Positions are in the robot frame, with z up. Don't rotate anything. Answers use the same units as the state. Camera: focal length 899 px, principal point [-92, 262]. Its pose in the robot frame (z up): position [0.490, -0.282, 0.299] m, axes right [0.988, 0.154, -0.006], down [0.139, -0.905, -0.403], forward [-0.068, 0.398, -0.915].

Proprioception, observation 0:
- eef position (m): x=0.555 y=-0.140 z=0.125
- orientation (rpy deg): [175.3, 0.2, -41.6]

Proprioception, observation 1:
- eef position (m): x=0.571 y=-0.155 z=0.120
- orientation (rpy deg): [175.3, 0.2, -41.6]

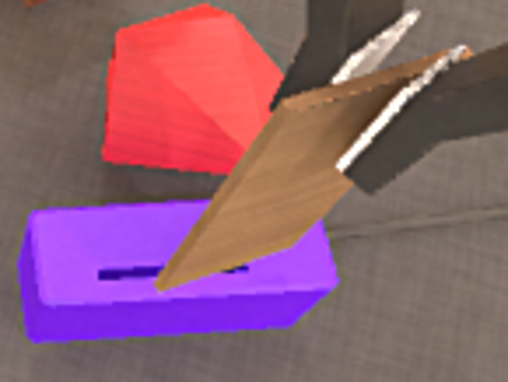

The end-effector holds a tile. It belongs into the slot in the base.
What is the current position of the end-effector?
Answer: x=0.571 y=-0.155 z=0.120
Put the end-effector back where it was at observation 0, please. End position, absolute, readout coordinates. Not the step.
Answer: x=0.555 y=-0.140 z=0.125
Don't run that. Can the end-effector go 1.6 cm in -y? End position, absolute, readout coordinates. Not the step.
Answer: x=0.571 y=-0.171 z=0.120
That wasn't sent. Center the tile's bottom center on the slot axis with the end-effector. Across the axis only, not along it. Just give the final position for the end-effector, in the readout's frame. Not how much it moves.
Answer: x=0.559 y=-0.153 z=0.120
